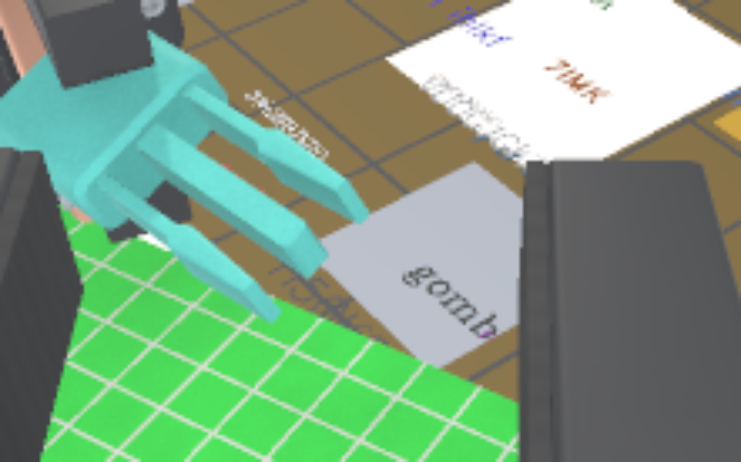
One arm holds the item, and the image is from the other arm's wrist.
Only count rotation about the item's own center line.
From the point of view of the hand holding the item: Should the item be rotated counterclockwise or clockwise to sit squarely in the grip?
counterclockwise

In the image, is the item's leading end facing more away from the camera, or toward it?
toward

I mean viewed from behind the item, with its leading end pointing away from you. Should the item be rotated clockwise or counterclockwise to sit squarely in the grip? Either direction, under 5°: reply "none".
counterclockwise

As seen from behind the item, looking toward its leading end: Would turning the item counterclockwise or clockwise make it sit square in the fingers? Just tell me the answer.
counterclockwise
